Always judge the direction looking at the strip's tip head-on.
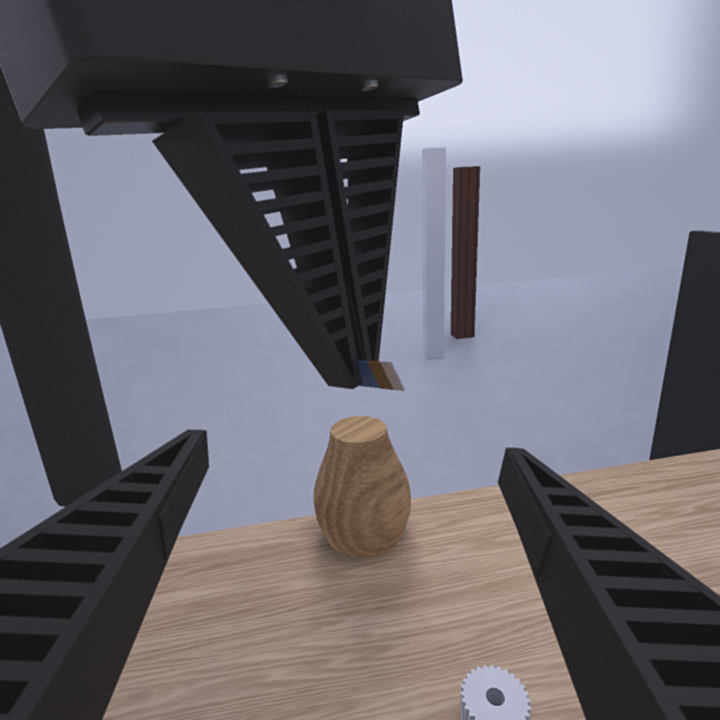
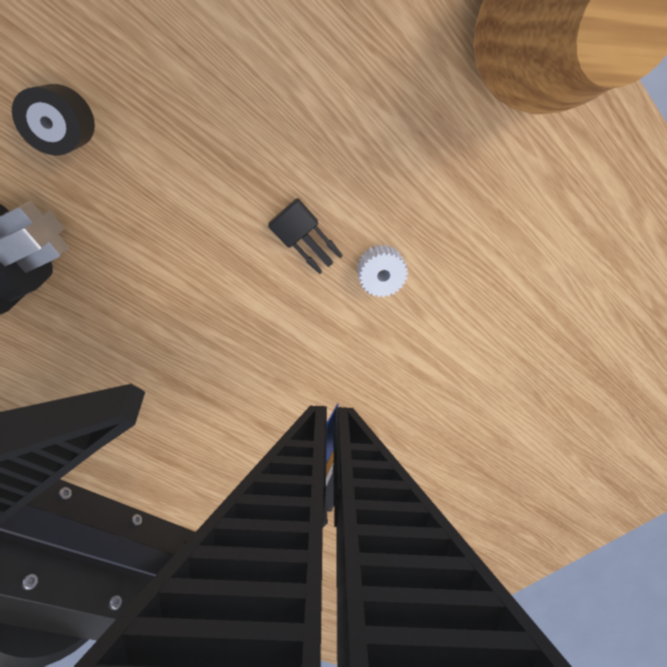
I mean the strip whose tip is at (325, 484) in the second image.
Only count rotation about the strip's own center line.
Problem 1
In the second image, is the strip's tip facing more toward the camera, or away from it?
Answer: away
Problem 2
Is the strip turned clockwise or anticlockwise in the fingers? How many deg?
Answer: anticlockwise, 16.8 degrees
